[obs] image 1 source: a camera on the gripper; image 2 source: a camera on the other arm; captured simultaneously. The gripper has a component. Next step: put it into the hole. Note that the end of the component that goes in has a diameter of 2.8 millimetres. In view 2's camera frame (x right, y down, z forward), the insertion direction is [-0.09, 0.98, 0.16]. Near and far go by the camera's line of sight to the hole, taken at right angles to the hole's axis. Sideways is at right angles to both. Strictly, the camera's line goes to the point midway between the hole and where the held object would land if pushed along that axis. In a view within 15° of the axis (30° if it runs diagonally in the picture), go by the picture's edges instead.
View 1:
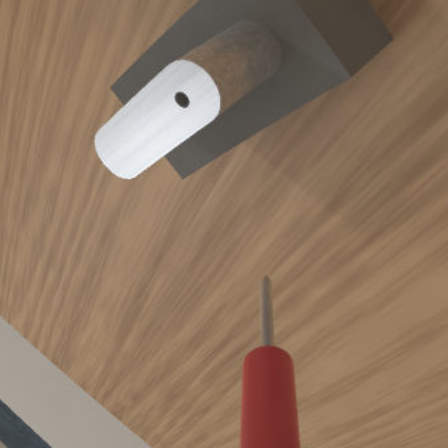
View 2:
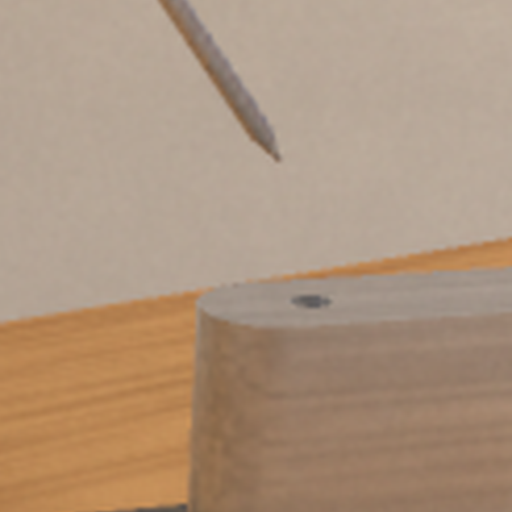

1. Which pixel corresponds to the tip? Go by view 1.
[265, 275]

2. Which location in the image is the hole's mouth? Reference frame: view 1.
[182, 99]

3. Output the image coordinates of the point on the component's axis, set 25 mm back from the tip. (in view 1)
[267, 330]

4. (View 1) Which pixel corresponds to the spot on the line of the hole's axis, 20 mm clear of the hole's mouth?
[122, 143]

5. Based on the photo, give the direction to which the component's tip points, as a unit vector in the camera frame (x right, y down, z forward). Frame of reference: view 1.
[0.00, -0.53, 0.85]

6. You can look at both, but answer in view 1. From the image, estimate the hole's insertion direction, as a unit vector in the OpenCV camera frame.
[0.51, -0.66, 0.56]

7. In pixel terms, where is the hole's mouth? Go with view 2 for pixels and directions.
[311, 301]

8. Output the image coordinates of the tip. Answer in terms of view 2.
[280, 162]

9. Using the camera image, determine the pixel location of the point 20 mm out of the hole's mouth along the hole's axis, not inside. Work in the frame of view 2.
[322, 99]

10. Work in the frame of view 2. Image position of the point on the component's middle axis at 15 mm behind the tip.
[208, 53]

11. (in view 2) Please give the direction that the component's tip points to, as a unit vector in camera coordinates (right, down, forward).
[0.46, 0.82, 0.33]

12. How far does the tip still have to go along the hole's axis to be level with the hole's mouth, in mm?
2.8 mm

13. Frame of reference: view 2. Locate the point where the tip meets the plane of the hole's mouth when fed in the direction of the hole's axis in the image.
[279, 185]

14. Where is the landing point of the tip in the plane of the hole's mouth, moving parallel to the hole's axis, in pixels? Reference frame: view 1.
[271, 268]

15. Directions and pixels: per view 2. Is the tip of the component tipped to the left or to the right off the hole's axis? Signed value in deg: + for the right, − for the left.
34

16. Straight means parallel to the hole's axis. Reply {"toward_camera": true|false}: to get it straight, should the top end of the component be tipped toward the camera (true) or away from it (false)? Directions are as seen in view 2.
{"toward_camera": false}

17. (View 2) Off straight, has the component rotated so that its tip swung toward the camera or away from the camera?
Away from the camera

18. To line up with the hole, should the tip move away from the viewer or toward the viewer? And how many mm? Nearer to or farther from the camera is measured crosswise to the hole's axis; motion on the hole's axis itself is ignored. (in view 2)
46.2 mm toward

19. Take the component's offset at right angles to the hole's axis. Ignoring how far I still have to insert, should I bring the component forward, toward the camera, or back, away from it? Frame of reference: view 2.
I should bring it forward.
